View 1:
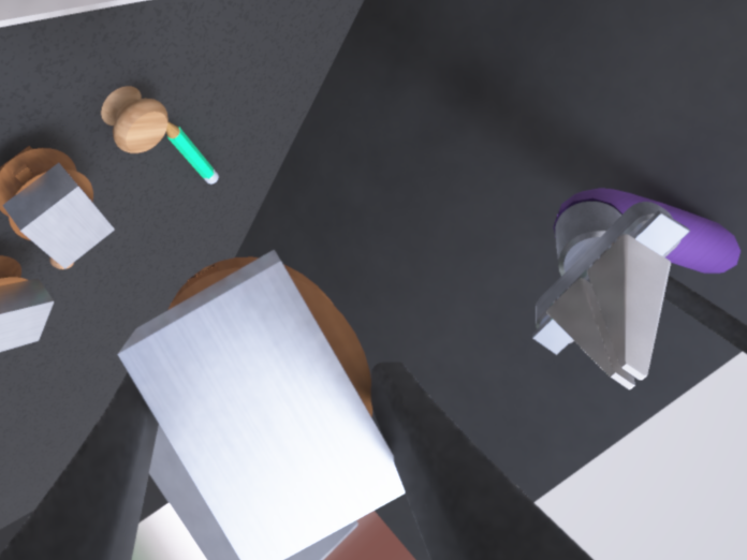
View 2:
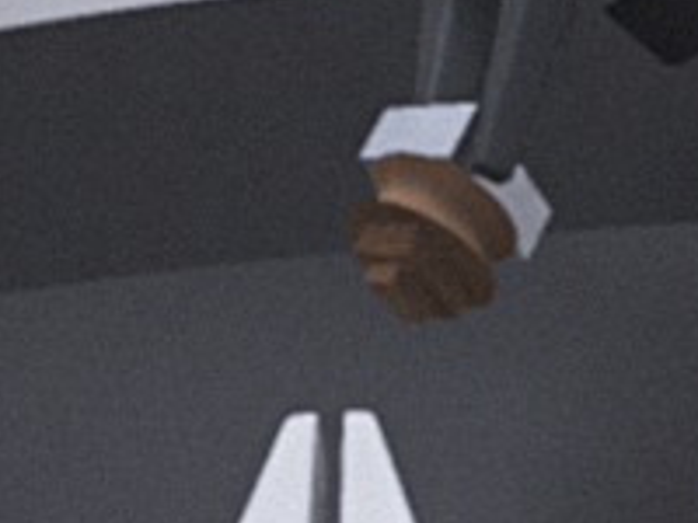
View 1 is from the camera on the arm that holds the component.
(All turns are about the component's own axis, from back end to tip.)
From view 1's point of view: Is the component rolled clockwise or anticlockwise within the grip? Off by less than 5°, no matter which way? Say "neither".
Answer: anticlockwise
